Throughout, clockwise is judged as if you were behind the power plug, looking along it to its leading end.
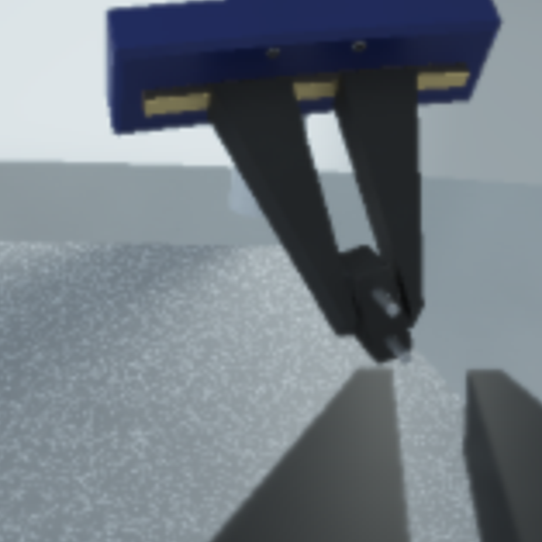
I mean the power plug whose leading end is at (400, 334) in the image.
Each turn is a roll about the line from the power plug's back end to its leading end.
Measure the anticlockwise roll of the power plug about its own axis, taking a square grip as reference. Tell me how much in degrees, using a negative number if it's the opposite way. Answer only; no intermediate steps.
-14
